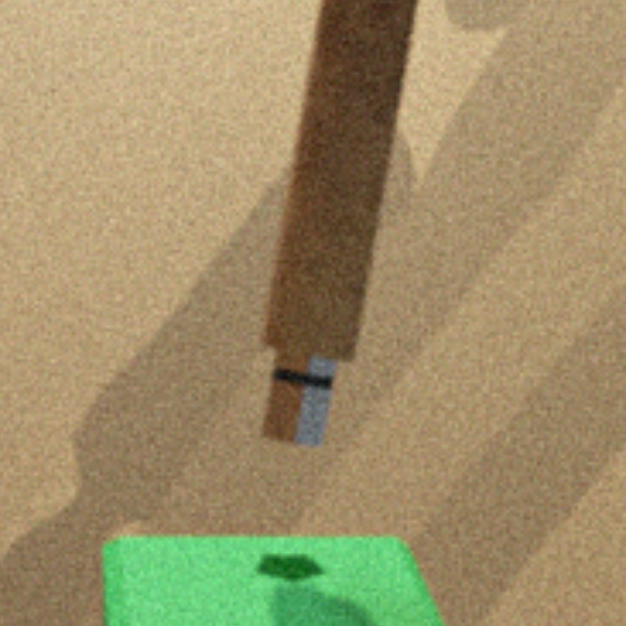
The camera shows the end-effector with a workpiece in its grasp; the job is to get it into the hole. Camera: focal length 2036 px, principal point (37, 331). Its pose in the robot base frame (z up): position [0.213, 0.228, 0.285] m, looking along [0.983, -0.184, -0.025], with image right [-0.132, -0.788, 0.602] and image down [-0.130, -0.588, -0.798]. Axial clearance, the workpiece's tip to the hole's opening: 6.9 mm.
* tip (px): (289, 441)

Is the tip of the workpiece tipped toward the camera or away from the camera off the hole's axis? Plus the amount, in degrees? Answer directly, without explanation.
15 deg toward

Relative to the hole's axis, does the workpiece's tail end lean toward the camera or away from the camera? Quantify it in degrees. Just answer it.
15 deg away
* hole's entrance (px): (289, 567)

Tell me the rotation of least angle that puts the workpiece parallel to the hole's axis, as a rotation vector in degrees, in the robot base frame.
[-12, -11, 6]

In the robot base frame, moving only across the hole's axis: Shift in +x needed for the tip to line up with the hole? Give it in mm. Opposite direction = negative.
-2.3

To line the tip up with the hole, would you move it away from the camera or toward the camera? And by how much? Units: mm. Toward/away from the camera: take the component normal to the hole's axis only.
2.3 mm toward

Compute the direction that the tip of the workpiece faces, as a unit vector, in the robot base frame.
[-0.06, -0.45, -0.89]

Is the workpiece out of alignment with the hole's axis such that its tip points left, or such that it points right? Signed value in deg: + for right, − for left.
-8

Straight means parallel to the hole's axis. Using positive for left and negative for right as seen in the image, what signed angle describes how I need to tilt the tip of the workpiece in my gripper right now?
-8°
